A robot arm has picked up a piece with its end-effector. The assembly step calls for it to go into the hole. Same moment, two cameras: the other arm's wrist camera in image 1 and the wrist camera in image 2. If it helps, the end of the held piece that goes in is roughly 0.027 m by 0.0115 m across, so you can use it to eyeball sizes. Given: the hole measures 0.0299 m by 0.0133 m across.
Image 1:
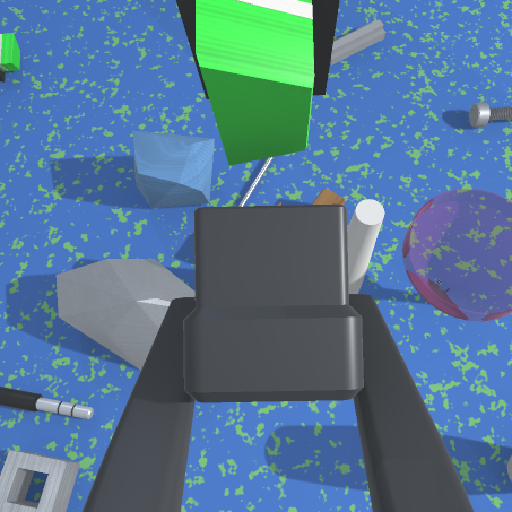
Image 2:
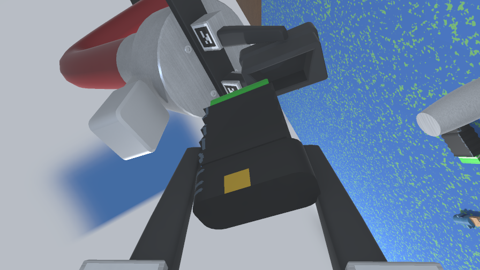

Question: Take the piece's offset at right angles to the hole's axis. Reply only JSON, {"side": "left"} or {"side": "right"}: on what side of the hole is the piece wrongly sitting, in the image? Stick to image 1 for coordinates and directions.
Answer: {"side": "left"}
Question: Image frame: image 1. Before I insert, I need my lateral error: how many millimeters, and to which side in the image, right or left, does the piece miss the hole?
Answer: 1 mm, left
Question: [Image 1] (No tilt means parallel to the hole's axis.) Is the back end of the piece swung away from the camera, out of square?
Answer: Yes
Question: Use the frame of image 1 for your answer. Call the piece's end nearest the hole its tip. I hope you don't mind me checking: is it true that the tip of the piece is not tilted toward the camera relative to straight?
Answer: No
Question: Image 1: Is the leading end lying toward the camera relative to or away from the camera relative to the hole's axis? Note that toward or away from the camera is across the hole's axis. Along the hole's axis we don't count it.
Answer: toward
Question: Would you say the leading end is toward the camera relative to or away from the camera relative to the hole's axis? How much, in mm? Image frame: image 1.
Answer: 20 mm toward
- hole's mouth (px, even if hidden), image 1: (270, 228)
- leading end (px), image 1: (262, 124)
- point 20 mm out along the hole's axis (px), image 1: (268, 104)
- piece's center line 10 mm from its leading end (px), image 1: (261, 47)
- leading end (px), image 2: (242, 99)
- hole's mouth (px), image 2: (284, 75)
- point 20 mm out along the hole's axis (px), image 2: (289, 98)
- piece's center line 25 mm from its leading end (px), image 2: (247, 133)
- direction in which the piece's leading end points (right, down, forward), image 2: [-0.05, -0.62, 0.78]
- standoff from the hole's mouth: 9 mm
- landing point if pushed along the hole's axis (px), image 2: (243, 89)
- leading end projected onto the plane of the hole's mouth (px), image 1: (264, 201)
